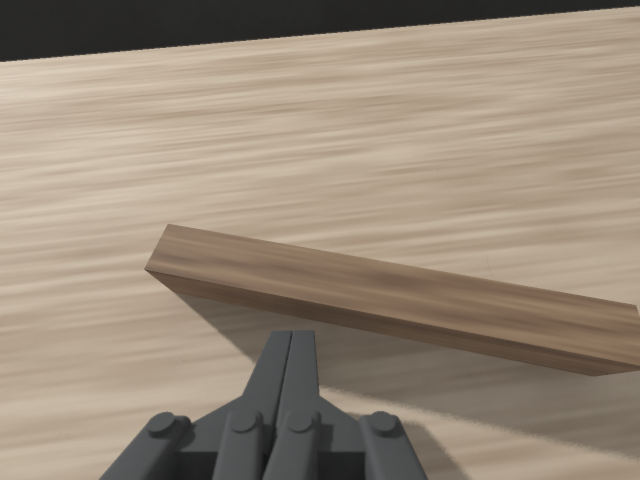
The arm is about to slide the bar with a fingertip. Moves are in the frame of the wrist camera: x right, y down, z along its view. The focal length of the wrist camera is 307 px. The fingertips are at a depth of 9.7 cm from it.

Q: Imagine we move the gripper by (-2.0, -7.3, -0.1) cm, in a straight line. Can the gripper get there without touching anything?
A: No

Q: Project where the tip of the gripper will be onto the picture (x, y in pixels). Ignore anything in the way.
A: (230, 129)

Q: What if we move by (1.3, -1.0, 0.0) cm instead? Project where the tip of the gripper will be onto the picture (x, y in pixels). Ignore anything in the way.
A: (335, 330)

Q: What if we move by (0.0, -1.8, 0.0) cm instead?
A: (293, 305)

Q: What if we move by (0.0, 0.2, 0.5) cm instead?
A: (295, 361)

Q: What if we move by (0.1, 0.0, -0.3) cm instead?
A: (297, 366)
